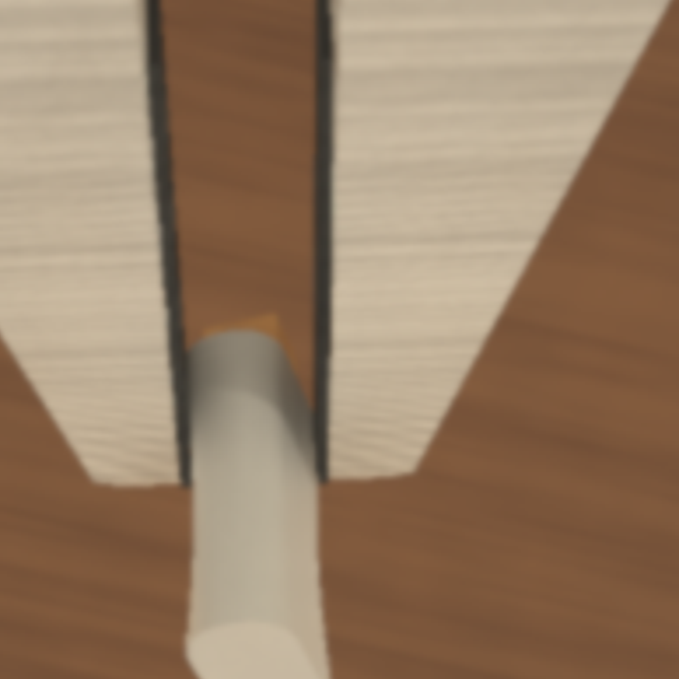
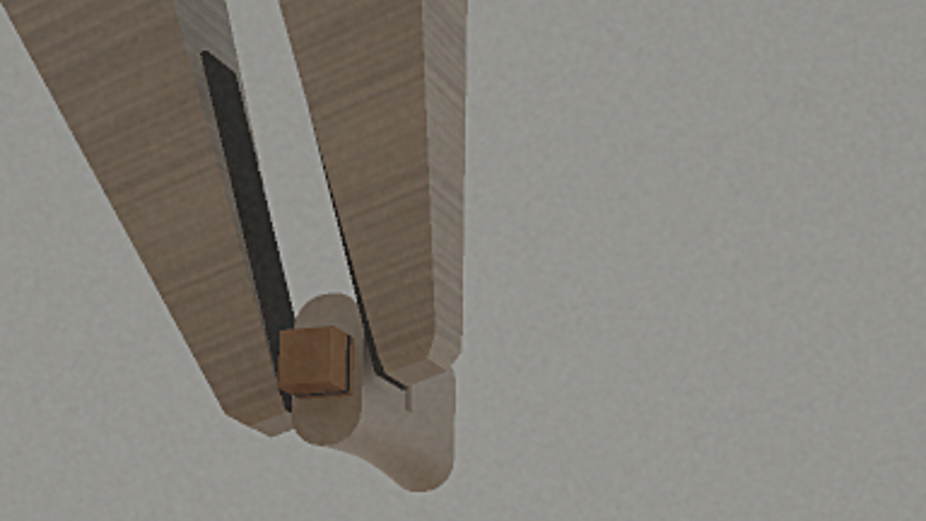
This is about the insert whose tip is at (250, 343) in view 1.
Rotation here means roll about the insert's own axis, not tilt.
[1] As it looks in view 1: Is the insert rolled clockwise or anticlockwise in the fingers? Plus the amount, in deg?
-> 16° anticlockwise
